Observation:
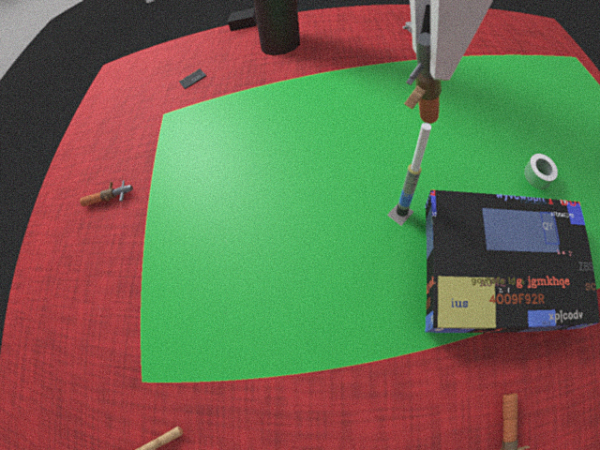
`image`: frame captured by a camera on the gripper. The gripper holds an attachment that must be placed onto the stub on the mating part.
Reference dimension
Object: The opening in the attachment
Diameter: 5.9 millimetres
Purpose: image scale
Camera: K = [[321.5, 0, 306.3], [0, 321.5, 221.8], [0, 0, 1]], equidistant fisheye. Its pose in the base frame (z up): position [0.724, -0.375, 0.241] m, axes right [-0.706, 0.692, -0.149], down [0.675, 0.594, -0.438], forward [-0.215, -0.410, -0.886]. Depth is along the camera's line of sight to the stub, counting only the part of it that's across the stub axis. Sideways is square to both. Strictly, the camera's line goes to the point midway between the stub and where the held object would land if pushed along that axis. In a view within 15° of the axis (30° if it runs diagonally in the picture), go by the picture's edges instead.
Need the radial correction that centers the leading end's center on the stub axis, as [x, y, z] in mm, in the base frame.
[0.1, 0.2, 0.0]
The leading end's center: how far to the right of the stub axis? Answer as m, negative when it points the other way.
0.000
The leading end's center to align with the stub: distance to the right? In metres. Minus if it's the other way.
0.000
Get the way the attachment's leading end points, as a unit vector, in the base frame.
[-0.43, -0.11, -0.90]
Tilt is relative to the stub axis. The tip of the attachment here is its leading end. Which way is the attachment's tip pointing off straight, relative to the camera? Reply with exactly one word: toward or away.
away
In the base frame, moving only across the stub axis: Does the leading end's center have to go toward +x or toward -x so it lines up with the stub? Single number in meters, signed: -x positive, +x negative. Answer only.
0.000
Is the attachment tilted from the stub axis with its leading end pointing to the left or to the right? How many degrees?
5 deg right
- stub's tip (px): (426, 126)
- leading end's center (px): (429, 114)
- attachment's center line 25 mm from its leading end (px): (428, 95)
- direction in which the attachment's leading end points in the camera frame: [0.36, 0.04, 0.93]
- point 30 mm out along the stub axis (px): (437, 82)
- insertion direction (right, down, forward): [0.08, 0.50, 0.86]
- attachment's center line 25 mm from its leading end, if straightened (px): (438, 76)
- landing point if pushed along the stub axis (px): (426, 126)
